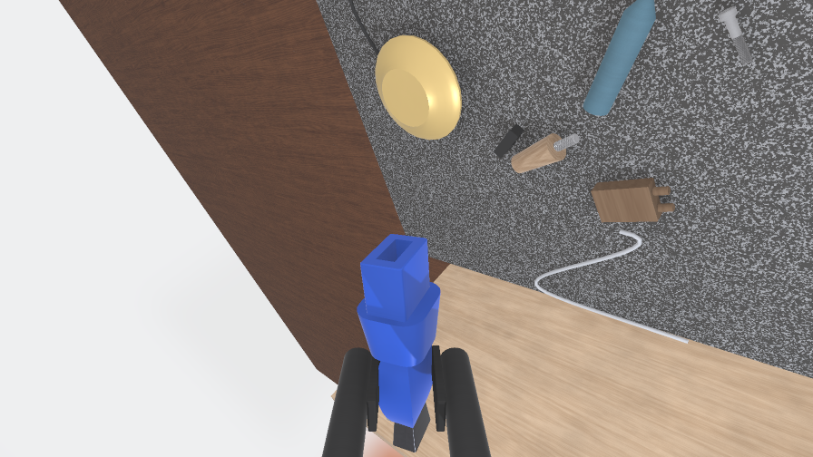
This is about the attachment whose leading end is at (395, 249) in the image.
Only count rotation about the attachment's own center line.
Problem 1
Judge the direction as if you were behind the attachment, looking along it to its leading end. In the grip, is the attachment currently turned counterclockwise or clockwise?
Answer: Counterclockwise
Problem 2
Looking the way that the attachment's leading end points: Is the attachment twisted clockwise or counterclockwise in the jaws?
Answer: Counterclockwise
